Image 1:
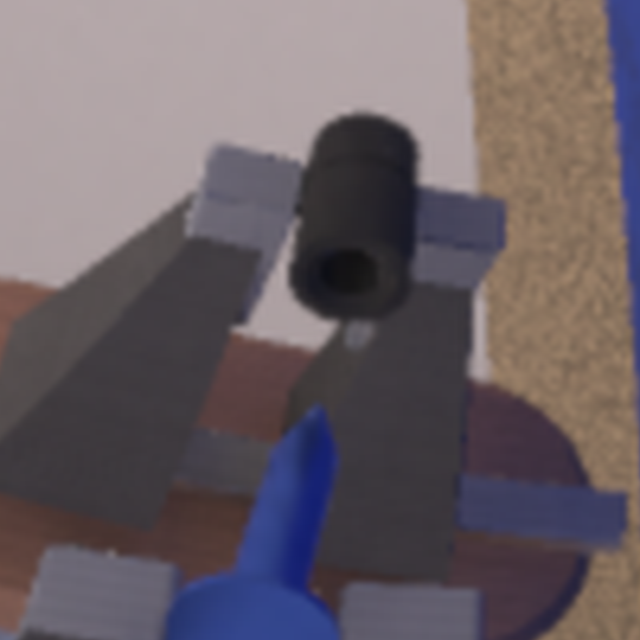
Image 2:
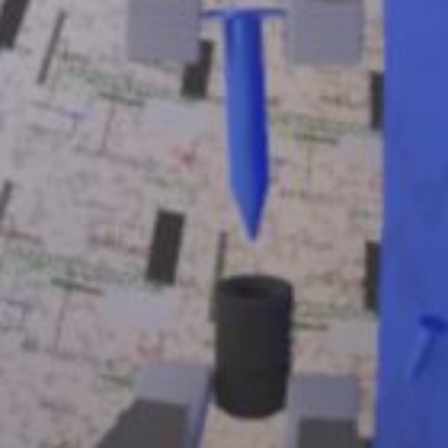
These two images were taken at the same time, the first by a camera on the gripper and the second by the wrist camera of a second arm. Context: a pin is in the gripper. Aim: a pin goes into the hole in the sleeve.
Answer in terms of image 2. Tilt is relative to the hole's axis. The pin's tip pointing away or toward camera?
toward
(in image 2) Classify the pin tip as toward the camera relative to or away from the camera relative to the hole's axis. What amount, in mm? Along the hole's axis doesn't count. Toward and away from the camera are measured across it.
toward, 8 mm
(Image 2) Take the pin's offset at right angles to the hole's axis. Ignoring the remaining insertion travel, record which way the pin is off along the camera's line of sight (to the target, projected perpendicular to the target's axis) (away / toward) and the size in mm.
Toward, 8 mm
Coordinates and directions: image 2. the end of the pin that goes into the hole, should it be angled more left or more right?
left
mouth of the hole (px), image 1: (349, 280)
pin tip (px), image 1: (319, 408)
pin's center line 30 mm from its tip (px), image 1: (262, 603)
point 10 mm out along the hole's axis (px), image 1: (341, 345)
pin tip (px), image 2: (252, 241)
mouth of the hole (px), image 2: (255, 287)
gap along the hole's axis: 11 mm
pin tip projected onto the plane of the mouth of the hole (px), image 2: (250, 307)
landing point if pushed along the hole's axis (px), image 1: (330, 334)
